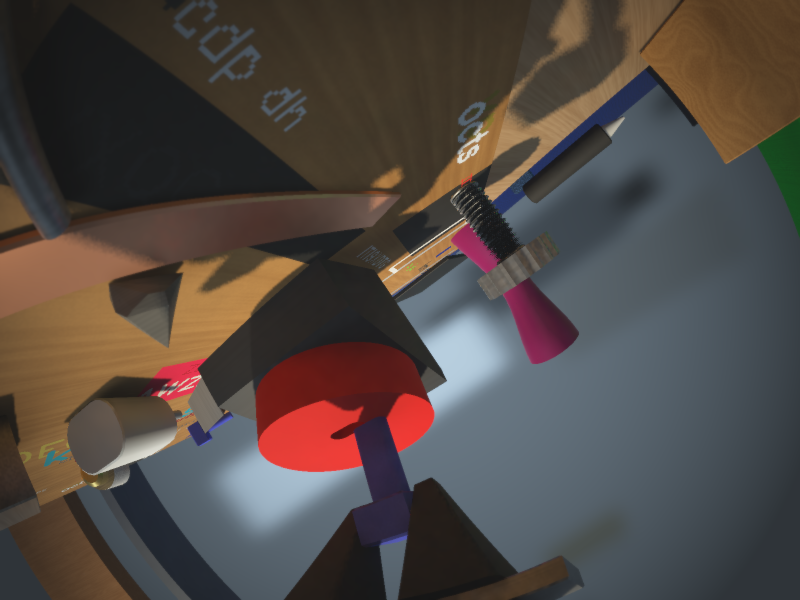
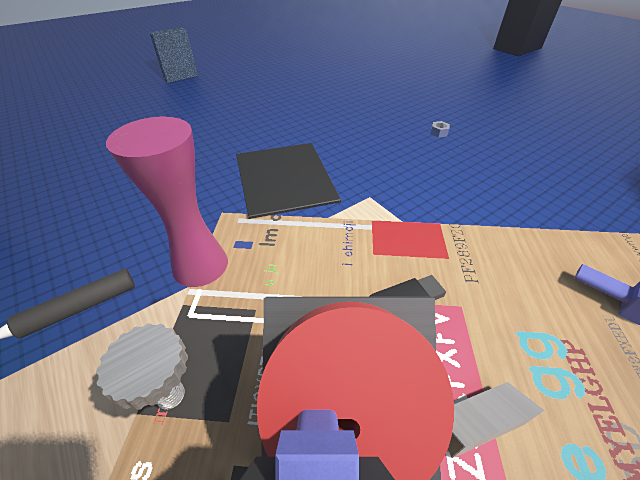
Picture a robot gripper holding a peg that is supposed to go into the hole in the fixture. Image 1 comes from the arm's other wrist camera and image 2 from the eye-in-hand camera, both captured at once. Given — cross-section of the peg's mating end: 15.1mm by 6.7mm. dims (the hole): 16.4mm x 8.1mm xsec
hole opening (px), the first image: (347, 431)
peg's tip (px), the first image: (370, 425)
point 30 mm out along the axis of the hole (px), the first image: (366, 502)
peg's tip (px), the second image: (317, 418)
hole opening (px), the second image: (338, 429)
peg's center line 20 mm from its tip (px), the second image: (317, 445)
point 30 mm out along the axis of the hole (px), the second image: (344, 478)
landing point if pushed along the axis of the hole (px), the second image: (317, 418)
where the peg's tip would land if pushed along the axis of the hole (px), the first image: (369, 424)
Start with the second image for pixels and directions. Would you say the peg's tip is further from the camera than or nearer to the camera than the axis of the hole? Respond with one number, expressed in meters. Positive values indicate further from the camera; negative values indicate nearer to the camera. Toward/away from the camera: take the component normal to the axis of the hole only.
-0.0047
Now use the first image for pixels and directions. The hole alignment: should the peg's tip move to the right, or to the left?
left
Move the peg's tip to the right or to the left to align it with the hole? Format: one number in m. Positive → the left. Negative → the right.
+0.0091
